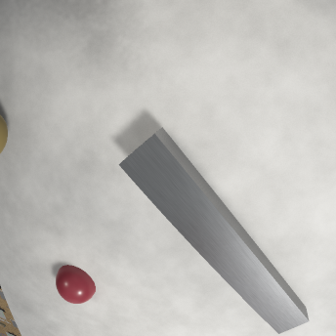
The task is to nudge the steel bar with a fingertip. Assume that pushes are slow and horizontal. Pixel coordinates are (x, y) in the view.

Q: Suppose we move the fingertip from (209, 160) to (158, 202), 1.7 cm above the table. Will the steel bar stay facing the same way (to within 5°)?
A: No.
